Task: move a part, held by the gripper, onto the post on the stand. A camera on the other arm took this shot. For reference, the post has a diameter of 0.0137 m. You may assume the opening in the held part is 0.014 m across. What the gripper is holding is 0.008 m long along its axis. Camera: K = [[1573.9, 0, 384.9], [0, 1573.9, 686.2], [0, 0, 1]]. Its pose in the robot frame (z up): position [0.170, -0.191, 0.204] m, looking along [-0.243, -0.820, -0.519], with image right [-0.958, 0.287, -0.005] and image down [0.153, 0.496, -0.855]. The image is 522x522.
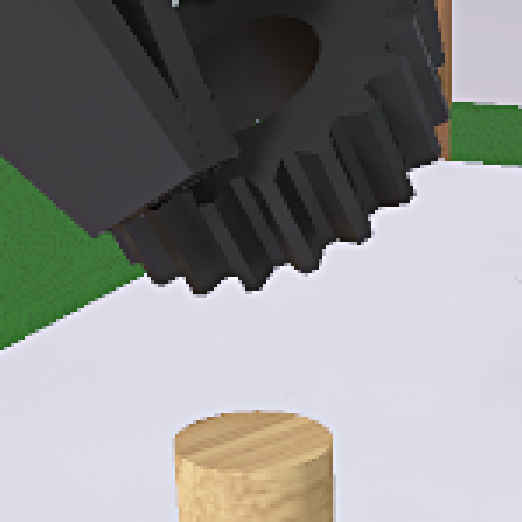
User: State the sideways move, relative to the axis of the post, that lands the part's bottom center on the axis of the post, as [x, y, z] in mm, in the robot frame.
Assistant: [3.7, 2.1, 0.0]
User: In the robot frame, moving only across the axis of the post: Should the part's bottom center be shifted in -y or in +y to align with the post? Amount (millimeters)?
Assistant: +y, 2 mm
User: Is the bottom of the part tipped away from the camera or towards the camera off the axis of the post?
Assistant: Away
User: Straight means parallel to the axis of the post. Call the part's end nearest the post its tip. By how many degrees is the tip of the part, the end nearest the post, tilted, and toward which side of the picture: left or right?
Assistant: 21° to the right
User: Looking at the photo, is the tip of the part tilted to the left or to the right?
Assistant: To the right.
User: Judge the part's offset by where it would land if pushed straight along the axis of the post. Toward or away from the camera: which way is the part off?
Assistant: Away from the camera
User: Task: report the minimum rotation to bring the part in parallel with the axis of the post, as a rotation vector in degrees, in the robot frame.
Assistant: [17, -26, 0]
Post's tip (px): (252, 440)
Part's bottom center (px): (279, 164)
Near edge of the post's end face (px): (253, 472)
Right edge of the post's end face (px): (332, 437)
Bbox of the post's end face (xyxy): [172, 410, 332, 472]
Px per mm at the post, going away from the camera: 4.5
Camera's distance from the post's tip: 13.7 cm
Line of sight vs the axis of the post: 68°
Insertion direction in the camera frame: [0.00, 0.85, 0.52]
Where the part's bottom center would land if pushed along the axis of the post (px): (289, 426)
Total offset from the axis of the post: 4 mm
